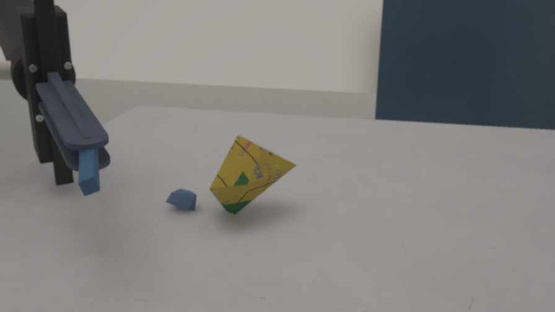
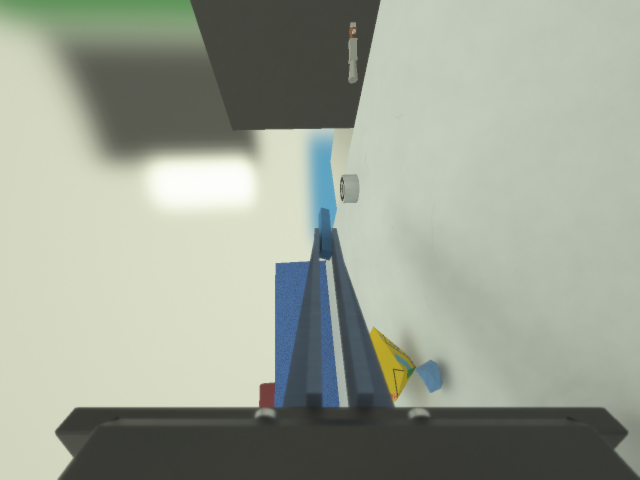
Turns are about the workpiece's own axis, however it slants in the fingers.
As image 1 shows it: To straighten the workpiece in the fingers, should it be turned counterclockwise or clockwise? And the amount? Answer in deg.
17° clockwise
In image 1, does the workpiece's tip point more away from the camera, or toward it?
Toward
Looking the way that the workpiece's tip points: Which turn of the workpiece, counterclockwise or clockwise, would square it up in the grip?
Counterclockwise
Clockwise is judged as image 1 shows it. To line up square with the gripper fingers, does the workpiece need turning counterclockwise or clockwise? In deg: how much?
17° clockwise
